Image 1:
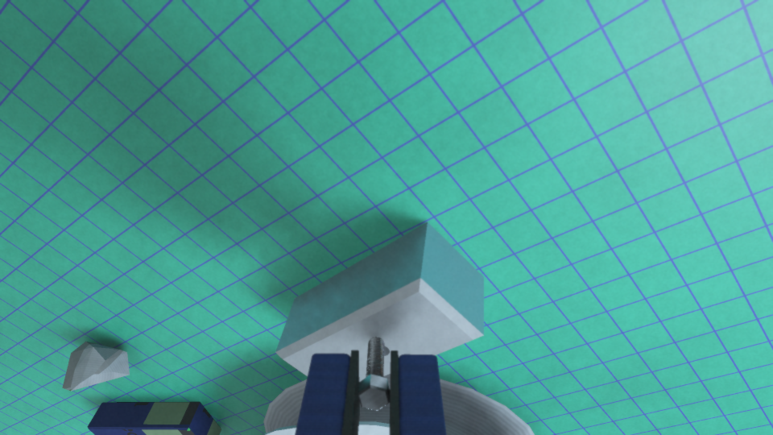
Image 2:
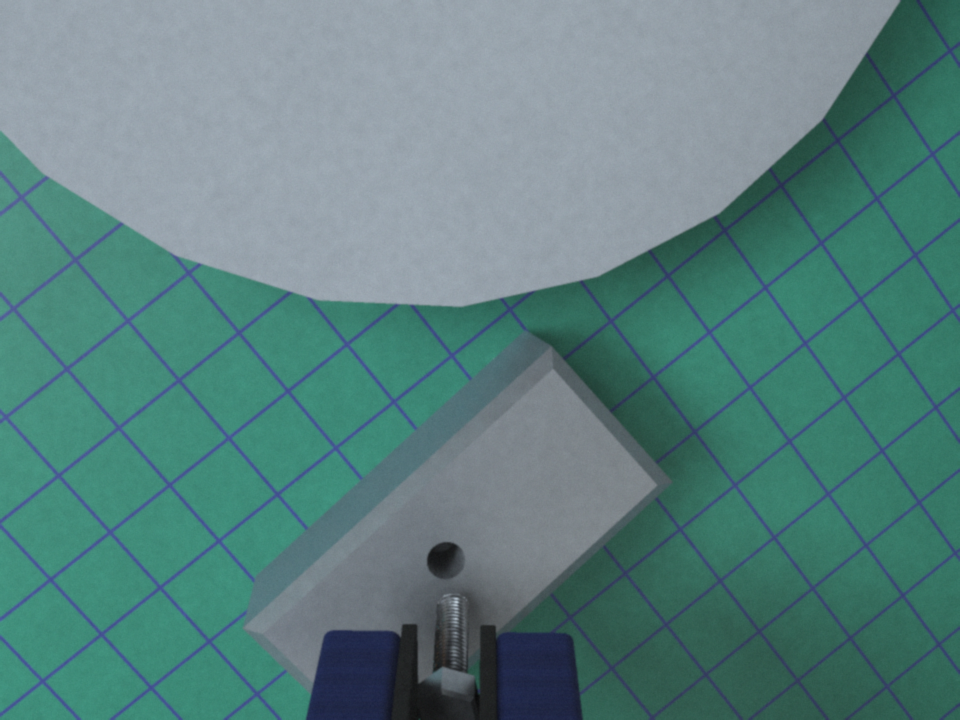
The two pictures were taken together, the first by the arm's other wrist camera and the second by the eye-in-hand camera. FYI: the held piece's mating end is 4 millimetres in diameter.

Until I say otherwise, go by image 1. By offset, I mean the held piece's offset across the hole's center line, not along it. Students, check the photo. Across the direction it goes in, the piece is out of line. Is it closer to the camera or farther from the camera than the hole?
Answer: Closer
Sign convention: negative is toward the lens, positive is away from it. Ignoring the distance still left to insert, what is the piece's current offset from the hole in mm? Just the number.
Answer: -5.0
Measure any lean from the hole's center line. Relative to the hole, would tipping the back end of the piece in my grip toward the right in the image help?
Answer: No
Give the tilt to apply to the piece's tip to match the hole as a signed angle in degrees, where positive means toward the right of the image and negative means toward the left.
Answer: +5°
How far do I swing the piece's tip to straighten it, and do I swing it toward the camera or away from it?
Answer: 17°, toward the camera
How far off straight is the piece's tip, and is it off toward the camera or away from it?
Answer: 17°, away from the camera
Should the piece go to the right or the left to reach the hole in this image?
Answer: The right
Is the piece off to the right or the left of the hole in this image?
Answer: The left
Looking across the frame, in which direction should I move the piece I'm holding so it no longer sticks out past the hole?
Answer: To the right.
